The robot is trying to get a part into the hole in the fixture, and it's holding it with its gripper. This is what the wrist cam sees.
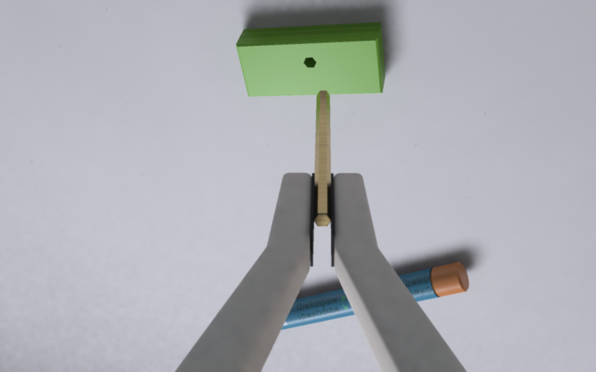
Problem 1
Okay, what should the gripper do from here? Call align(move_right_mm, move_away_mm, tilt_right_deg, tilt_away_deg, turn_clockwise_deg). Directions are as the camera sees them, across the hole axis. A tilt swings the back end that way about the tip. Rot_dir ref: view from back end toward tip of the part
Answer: align(-7.7, 6.6, -6, 12, -7)
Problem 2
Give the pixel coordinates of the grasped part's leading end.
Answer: [323, 95]
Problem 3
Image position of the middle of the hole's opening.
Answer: [310, 62]
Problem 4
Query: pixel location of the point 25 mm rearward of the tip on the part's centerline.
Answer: [323, 130]
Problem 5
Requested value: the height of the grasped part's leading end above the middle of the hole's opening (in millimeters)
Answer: 26.3
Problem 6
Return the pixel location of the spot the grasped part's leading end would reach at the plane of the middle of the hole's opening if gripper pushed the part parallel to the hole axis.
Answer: [335, 53]
